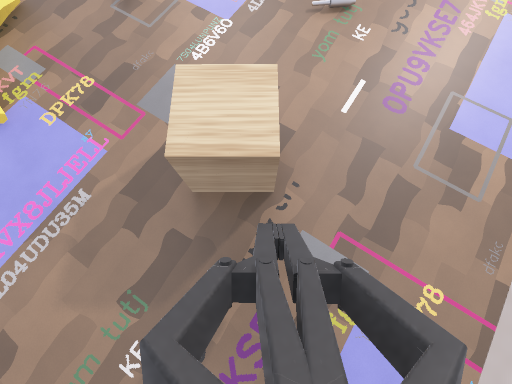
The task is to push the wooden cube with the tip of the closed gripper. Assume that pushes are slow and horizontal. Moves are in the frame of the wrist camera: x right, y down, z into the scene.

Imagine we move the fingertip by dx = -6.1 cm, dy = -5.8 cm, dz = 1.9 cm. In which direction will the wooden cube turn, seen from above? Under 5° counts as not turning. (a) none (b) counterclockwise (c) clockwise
c

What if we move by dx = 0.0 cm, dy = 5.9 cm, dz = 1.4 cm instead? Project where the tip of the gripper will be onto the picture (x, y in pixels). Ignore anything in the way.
(274, 322)
